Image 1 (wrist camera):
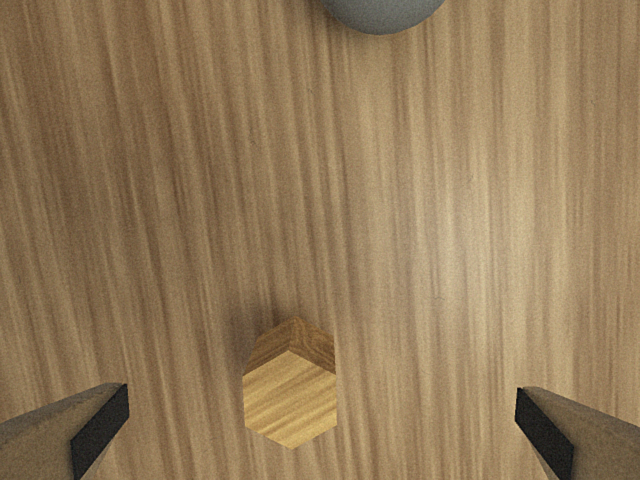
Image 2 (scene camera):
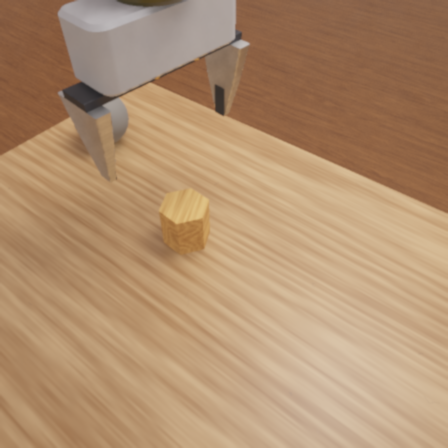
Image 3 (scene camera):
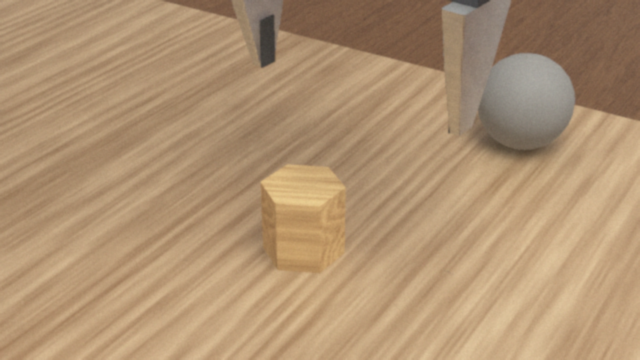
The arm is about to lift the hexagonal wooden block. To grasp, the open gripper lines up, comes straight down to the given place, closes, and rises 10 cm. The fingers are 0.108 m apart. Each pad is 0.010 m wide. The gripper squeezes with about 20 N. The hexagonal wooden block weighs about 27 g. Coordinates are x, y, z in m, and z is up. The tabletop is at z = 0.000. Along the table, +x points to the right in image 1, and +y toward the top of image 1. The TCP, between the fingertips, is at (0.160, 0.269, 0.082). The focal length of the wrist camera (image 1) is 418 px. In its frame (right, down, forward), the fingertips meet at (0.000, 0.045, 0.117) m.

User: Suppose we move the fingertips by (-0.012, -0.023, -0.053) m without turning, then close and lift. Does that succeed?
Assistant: Yes
